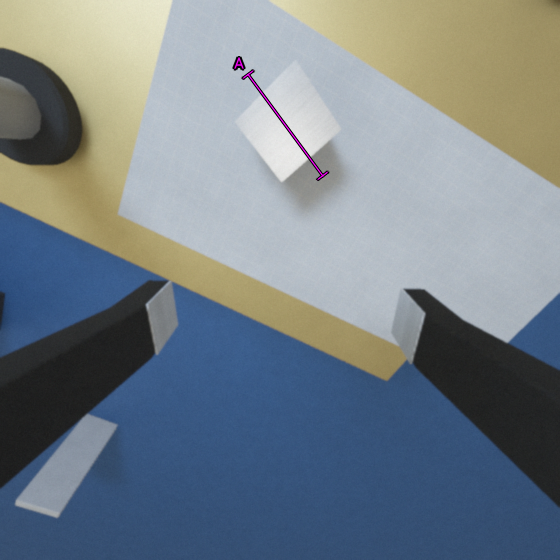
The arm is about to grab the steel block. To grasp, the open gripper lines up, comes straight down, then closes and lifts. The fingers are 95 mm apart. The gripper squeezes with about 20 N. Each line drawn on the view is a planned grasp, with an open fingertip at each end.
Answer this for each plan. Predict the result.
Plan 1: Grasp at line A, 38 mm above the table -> It's held firmly, and lifts cleanly.
